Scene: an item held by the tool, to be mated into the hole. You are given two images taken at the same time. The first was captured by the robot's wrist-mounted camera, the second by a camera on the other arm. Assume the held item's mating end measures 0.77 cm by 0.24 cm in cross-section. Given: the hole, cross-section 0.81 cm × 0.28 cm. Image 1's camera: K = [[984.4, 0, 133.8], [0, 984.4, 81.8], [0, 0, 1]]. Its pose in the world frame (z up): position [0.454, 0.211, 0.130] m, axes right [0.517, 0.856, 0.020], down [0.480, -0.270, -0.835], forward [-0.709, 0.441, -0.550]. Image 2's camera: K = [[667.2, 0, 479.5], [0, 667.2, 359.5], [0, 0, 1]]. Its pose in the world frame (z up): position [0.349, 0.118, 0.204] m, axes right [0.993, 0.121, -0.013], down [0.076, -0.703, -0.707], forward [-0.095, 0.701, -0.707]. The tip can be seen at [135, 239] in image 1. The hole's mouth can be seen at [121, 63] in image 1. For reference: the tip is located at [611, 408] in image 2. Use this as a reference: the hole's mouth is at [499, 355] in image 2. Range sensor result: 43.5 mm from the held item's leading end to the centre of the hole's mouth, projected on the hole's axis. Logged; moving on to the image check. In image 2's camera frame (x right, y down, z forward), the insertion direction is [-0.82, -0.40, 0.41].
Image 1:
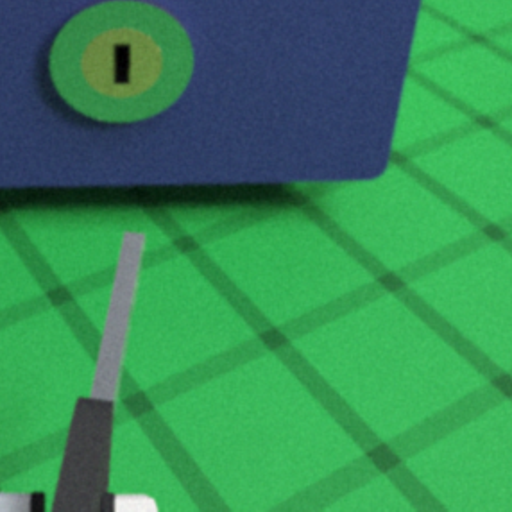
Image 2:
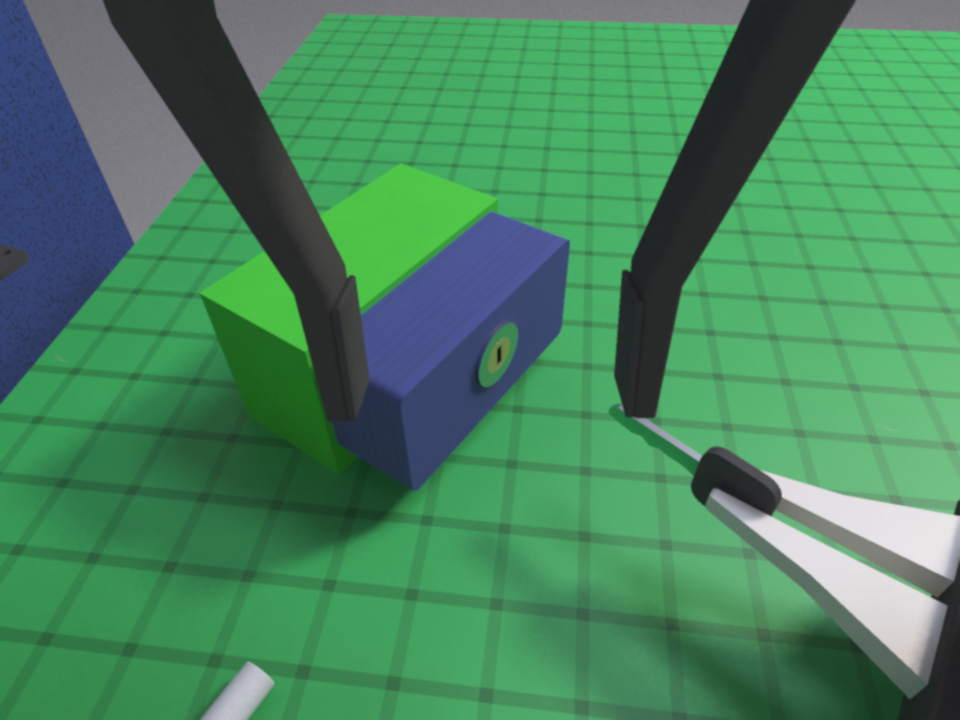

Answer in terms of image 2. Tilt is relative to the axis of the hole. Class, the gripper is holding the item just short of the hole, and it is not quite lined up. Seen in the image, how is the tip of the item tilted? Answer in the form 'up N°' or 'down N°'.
up 8°

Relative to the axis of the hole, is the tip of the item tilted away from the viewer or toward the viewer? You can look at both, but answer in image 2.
Away

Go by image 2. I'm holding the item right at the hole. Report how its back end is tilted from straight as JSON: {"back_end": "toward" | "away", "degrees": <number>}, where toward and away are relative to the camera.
{"back_end": "toward", "degrees": 7}

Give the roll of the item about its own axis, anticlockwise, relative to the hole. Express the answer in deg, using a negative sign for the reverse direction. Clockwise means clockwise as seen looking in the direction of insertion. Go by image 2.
-2
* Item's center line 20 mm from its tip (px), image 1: [112, 356]
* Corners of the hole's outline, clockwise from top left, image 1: [113, 43], [130, 43], [129, 83], [113, 83]
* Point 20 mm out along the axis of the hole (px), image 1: [127, 134]
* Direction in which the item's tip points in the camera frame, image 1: [0.13, -0.54, 0.83]
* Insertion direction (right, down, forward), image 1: [-0.05, -0.55, 0.83]
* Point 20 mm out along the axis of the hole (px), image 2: [548, 378]
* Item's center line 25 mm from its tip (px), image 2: [677, 453]
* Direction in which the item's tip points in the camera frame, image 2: [-0.70, -0.50, 0.51]
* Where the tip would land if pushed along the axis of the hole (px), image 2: [499, 355]
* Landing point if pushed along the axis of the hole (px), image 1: [122, 63]
